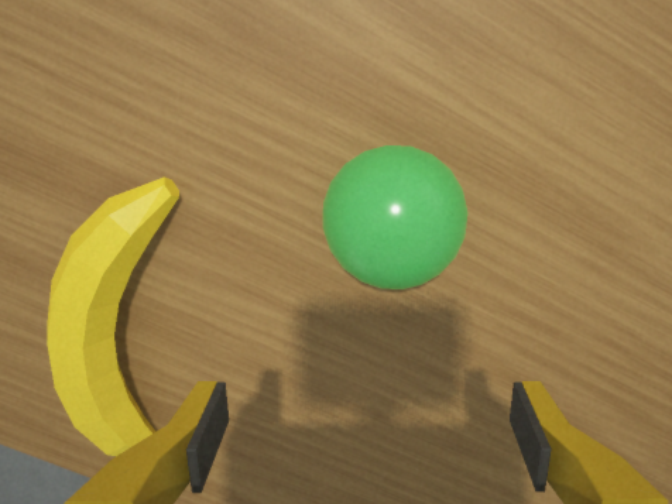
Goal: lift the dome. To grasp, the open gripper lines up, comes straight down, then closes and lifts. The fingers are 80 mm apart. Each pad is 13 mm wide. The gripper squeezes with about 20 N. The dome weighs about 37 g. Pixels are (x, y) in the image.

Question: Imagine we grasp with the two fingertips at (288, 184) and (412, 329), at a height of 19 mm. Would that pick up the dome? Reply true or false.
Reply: false
